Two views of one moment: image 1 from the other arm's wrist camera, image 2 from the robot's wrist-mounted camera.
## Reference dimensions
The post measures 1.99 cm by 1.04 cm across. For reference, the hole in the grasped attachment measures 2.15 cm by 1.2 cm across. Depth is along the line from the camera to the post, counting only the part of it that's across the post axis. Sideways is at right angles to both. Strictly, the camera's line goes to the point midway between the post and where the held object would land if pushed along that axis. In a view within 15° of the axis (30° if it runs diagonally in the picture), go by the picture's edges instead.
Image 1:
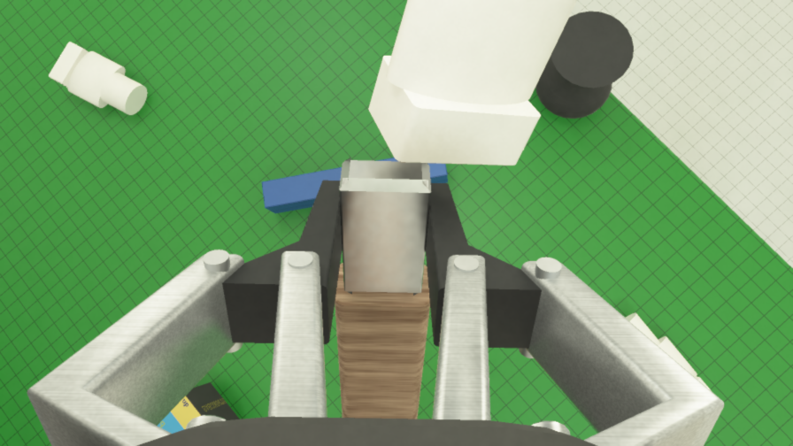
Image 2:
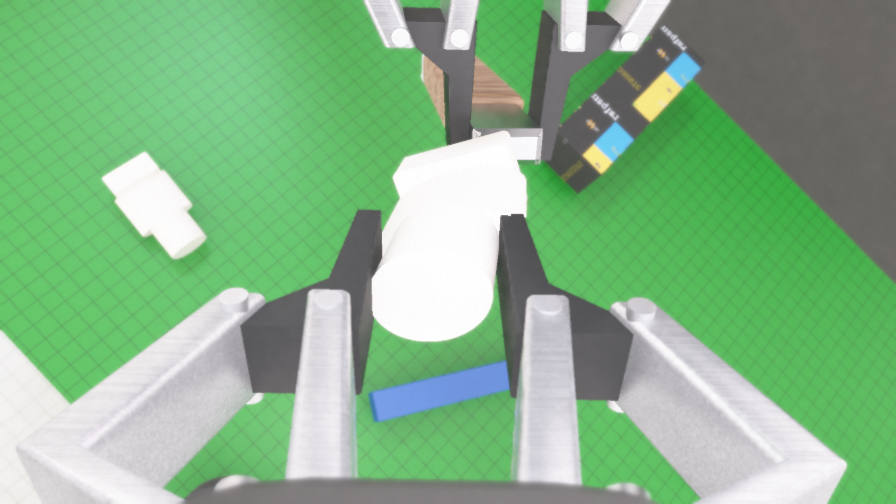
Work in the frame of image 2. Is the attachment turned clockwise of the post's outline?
No.
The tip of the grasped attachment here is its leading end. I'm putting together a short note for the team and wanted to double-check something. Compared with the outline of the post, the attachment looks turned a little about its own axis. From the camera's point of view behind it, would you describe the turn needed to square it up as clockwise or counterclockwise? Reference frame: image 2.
Clockwise
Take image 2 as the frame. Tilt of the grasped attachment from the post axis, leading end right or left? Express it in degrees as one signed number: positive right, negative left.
13
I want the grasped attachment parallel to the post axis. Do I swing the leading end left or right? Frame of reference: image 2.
Left
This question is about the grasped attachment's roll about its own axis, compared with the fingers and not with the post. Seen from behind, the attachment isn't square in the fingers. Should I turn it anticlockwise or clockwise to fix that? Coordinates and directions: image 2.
clockwise
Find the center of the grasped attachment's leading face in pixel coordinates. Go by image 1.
(442, 136)
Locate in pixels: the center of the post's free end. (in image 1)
(385, 169)
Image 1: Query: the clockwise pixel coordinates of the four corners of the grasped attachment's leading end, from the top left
(366, 107), (479, 115), (518, 166), (396, 163)
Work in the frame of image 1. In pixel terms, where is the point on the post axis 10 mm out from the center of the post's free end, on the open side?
(386, 131)
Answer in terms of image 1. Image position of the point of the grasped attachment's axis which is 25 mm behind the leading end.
(483, 32)
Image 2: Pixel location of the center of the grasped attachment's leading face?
(465, 179)
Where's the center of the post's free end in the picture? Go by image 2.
(508, 148)
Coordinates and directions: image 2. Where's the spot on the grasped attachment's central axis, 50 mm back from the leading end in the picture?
(439, 263)
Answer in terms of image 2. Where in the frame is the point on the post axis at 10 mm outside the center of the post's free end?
(516, 158)
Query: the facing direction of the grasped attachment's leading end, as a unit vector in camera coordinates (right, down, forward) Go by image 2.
[0.13, -0.45, 0.88]
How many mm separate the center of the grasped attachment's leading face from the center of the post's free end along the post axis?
4.1 mm
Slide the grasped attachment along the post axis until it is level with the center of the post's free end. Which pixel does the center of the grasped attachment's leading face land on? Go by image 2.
(463, 174)
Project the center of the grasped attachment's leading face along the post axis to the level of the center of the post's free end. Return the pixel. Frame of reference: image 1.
(440, 151)
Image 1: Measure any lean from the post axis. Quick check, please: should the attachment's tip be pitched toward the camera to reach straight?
No
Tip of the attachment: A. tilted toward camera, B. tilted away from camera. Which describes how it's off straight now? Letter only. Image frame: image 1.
A
